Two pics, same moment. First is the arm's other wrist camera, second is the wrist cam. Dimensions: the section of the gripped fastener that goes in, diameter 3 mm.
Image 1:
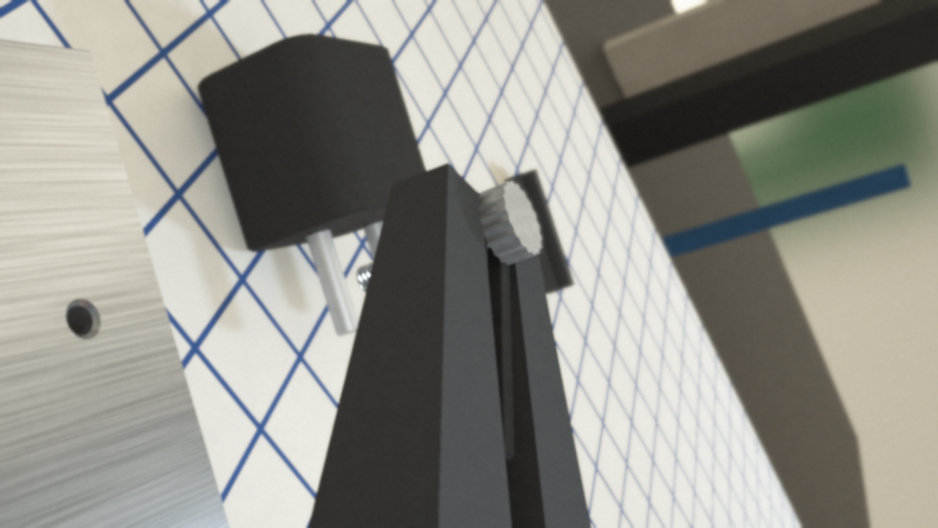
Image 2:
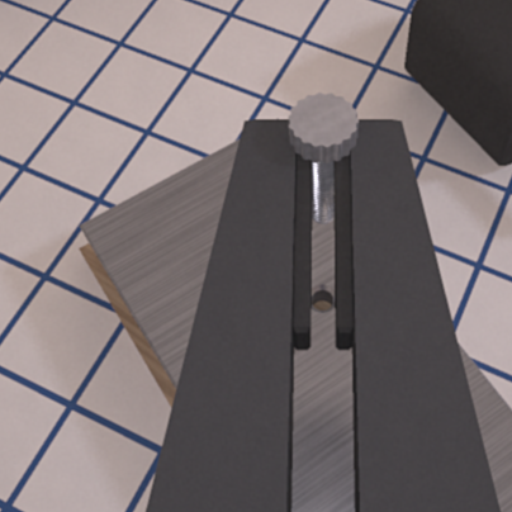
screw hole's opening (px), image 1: (83, 318)
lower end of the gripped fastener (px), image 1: (364, 280)
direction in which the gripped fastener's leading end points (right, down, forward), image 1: [-0.86, 0.33, 0.40]
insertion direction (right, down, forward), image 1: [-0.86, 0.28, 0.44]
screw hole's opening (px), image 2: (322, 298)
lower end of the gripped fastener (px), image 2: (322, 214)
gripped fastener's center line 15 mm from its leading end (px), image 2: (323, 135)
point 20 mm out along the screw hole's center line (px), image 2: (322, 244)
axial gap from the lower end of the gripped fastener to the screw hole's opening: 43.1 mm
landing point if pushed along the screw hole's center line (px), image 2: (323, 343)
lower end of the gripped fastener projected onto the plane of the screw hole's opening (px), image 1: (69, 378)

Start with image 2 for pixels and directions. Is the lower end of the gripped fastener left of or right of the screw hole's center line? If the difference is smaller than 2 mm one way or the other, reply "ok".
ok

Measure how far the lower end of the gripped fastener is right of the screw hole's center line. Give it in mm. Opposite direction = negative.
0.1

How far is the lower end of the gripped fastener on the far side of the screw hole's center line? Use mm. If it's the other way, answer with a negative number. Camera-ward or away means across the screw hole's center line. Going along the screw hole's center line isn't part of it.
-8.0

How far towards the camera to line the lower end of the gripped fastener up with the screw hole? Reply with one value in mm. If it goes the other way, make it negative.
-8.0

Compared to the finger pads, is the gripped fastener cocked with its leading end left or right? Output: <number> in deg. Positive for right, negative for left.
0

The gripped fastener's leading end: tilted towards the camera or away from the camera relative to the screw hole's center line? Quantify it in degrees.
towards, 4 degrees

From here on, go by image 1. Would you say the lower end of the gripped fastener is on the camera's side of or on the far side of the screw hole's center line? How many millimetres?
camera's side, 5.0 mm

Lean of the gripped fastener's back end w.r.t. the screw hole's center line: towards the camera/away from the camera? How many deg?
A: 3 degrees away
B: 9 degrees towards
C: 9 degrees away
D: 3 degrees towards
A

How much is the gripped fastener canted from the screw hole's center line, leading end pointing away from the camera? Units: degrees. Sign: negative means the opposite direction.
-3
